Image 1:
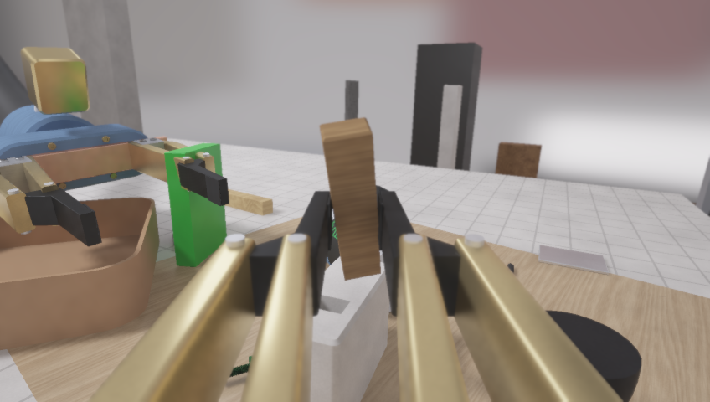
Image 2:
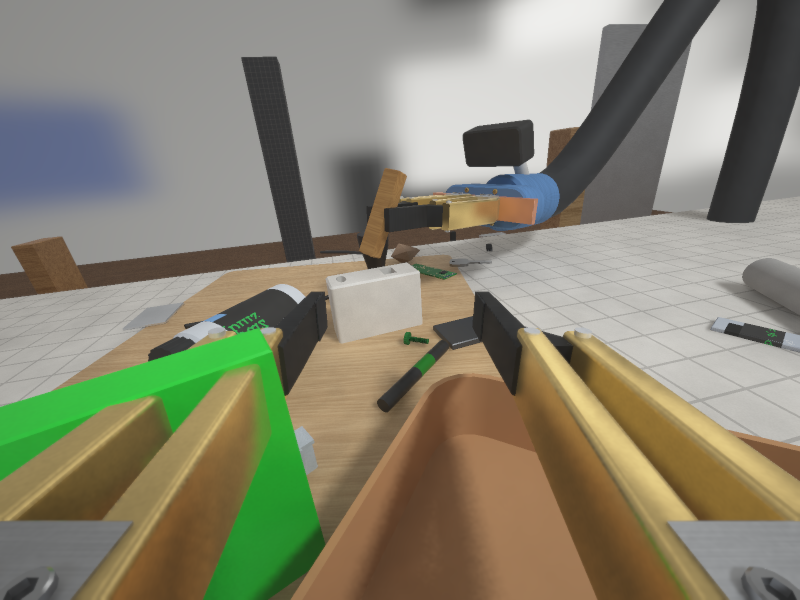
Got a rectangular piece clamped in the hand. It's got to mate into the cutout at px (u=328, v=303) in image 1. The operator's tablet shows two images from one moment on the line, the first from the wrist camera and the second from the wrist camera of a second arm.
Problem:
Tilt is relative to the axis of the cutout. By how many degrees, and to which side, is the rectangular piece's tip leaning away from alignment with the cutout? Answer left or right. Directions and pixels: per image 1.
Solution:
6.3 degrees, right
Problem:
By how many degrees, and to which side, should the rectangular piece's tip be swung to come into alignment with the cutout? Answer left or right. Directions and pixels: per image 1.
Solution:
6.3 degrees, left
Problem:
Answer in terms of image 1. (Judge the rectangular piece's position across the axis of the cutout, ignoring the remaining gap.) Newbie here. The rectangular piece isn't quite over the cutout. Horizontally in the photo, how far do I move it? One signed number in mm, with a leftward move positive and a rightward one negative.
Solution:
+12.9 mm
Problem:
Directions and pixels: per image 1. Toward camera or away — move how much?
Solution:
6.9 mm toward the camera.
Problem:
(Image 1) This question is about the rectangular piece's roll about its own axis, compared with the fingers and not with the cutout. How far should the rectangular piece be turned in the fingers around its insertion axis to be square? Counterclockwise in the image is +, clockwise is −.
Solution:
-10.0°
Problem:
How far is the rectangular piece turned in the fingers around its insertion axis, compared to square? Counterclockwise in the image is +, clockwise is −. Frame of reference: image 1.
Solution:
10.0°
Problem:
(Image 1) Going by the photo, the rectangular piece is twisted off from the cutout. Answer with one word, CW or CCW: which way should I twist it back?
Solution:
CW
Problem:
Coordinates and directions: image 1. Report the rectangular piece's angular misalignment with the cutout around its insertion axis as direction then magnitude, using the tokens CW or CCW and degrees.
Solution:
CCW 29.8
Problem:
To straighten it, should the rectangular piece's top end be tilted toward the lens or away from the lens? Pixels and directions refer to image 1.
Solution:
Away from the lens, 25.1 degrees.
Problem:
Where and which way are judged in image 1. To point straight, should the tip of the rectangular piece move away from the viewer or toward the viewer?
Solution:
toward
